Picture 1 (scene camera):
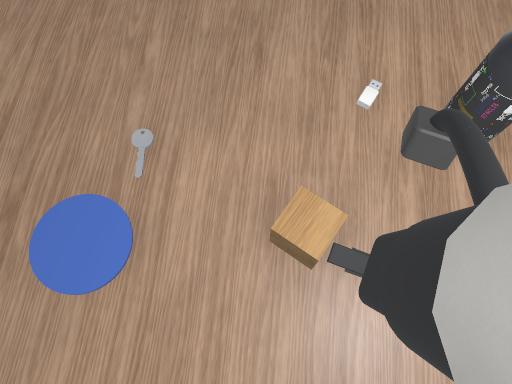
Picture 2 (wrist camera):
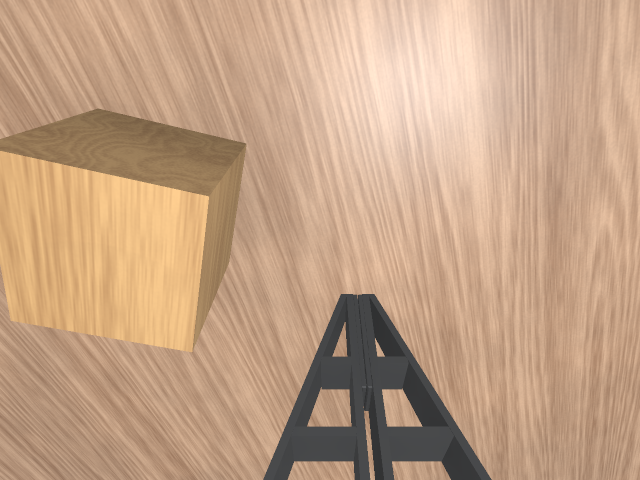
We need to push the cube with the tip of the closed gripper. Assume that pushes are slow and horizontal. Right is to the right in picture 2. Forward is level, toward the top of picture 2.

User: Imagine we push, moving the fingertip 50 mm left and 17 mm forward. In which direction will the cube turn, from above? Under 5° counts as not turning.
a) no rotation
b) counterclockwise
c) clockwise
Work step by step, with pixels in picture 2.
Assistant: The push goes from (356, 307) to (171, 255).
In picture 2, it goes mostly left.
The center of mass is at (142, 222). Projected to the push's height, it's at (120, 244).
The push's line passes through the center of mass.
Pushing left, through the center of mass, slides it with almost no turn.
Answer: a
